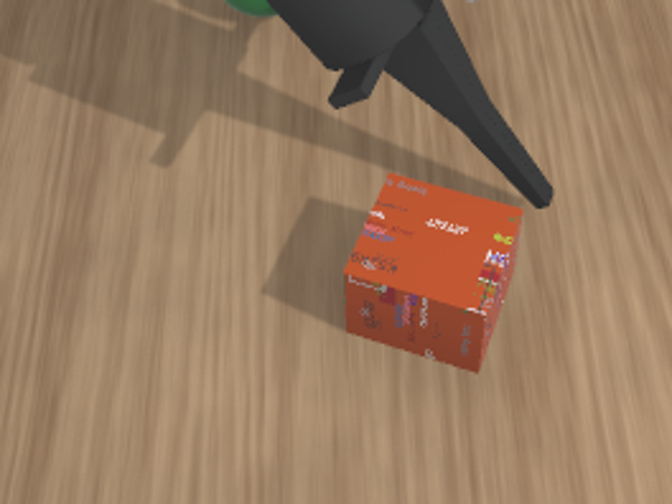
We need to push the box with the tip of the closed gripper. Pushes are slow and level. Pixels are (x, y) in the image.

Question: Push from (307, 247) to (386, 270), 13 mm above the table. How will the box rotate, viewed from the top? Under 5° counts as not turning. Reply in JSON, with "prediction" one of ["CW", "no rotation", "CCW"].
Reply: {"prediction": "no rotation"}
